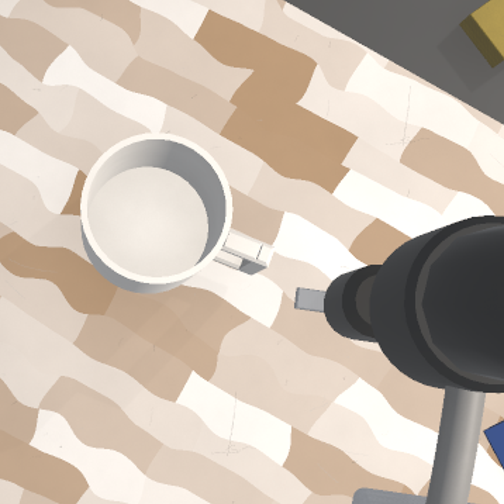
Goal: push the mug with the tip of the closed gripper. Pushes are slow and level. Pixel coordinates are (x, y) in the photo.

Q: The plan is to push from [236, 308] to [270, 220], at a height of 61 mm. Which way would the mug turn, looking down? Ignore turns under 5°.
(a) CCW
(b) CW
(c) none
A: a
